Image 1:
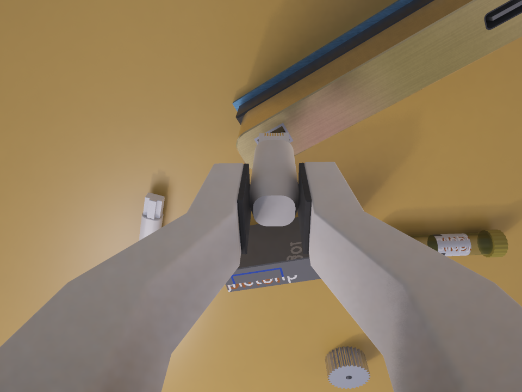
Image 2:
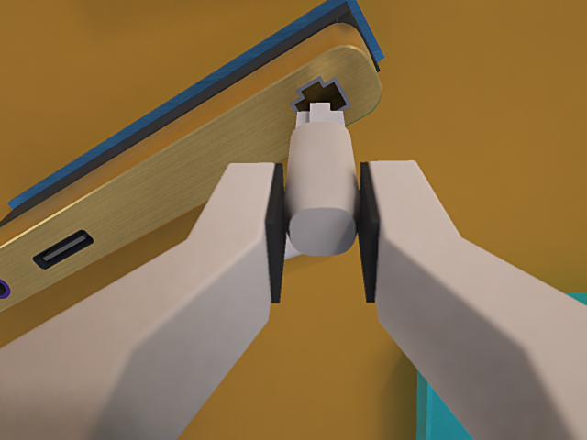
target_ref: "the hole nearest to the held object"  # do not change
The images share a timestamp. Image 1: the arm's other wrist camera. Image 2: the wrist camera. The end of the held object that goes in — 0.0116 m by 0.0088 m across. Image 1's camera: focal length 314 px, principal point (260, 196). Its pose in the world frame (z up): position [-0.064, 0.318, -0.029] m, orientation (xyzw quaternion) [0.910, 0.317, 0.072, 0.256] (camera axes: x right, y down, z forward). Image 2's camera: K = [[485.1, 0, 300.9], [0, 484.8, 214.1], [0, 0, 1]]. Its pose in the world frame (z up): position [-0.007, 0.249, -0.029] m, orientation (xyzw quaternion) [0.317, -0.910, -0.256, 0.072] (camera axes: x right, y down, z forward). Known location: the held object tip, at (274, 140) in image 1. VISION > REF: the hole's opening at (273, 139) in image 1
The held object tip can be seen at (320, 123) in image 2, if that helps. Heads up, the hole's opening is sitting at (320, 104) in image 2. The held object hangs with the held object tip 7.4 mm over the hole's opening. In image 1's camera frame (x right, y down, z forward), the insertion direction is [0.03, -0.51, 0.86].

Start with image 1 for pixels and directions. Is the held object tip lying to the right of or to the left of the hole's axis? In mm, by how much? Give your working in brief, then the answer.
Tip at (274, 140), hole at (273, 139)
Gap along the axis ≈ 7.4 mm
Pushed straight in, it lands at (274, 134)
Its miss has a component of 0.4 px to the right
Scale that way ≈ 2.36 px/mm
Offset = 0.4 / 2.36 = 0.2 mm
=> right, 0.2 mm

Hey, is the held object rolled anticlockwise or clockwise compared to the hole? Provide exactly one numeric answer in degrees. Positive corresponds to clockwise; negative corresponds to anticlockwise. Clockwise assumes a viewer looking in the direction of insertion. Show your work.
Across its tip, its midline runs from (259, 140) to (288, 140)
Matched to the hole, that would run from (261, 147) to (286, 133)
So it's rolled about 29° clockwise
=> +29

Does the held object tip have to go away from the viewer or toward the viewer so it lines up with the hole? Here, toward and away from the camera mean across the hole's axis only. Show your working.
Image 1: tip at (274, 140), hole at (273, 139)
Image 2: tip at (320, 123), hole at (320, 104)
Let g be the gap along the axis, d the offset away from image 1's camera, and s the offset to the right in image 1
s ≈ 0.2 mm
In image 1 it looks 0.2 mm out along the axis: 0.35 g + 0.94 d = 0.2
In image 2 it looks 4.7 mm out along the axis: 0.31 g - 0.95 d = 4.7
Solving: g = 7.4 mm, d = -2.5 mm
=> away

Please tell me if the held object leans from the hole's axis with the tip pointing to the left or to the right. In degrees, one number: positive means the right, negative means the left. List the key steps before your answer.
Tip at (274, 140)
50 mm back along its center line: (274, 207)
If it were straight, that would be at (275, 208)
The difference has a component of 0.9 px to the left
At about 3.77 px/mm, that's 0.9 / 3.77 = 0.2 mm
Its rear end leans asin(0.2 / 50) = 0° that way
=> 0
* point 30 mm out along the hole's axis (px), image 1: (274, 171)
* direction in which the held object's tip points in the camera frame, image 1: [0.04, -0.51, 0.86]
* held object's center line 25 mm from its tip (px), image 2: (321, 164)
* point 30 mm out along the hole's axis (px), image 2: (321, 148)
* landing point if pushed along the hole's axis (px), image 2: (320, 113)
